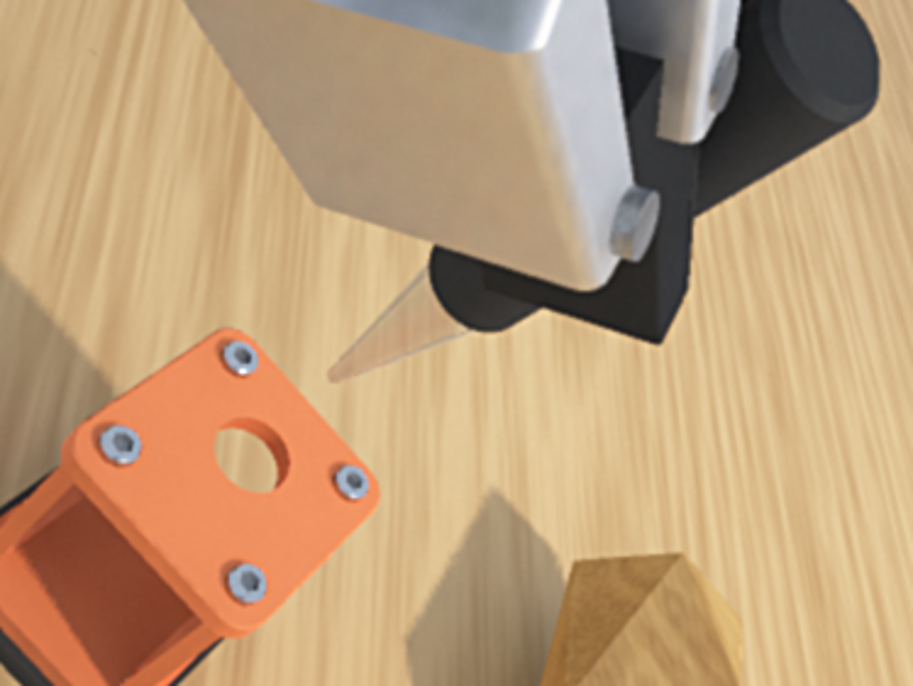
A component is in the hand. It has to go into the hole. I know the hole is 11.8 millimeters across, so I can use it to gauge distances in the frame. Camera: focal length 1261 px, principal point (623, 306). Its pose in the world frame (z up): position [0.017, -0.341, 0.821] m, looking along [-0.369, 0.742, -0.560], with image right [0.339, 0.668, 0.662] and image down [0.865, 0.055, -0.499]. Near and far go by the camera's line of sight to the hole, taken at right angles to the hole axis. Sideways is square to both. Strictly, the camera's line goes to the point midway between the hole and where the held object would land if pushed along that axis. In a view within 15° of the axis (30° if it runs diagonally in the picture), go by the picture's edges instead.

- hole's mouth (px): (252, 454)
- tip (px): (334, 376)
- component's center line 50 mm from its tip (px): (534, 241)
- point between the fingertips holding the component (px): (627, 216)
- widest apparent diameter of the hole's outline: 84 px
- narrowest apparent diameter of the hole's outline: 67 px
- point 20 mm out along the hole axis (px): (327, 389)
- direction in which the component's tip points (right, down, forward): [-0.58, 0.32, 0.75]
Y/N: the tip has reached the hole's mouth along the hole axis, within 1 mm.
no
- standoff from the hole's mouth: 23.0 mm
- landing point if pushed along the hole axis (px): (248, 451)
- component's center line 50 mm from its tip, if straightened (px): (578, 162)
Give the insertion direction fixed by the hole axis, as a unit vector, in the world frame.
[0.00, 0.00, -1.00]
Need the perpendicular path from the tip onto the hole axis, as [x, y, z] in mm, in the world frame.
[0.4, 0.6, 0.0]
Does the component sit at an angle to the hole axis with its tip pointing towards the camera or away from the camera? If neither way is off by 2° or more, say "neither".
away
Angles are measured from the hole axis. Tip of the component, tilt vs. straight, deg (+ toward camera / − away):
-15°
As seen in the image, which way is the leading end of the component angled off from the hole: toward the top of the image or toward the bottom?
top
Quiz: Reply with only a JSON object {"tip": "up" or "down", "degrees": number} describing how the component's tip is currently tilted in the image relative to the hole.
{"tip": "up", "degrees": 4}
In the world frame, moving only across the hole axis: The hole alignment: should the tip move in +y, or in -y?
+y
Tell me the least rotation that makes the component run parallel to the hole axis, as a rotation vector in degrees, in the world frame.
[-11, -12, 0]
